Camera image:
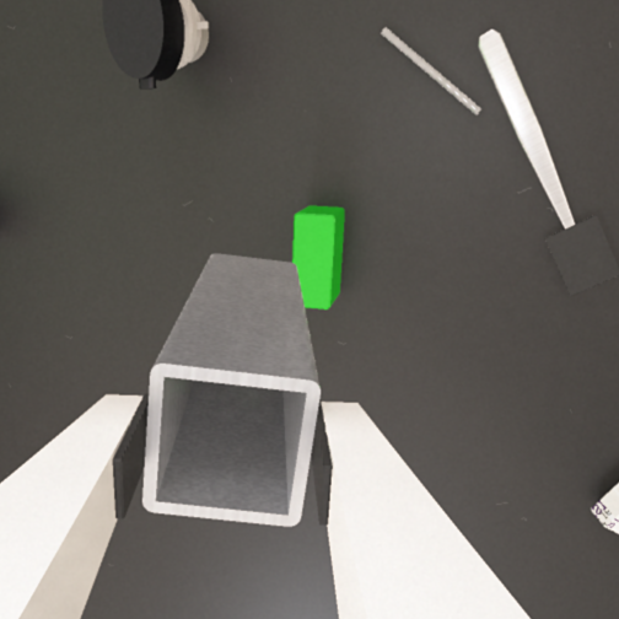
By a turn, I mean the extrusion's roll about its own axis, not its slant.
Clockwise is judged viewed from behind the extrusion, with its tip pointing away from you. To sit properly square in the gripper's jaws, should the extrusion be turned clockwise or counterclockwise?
counterclockwise

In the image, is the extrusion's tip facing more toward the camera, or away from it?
away
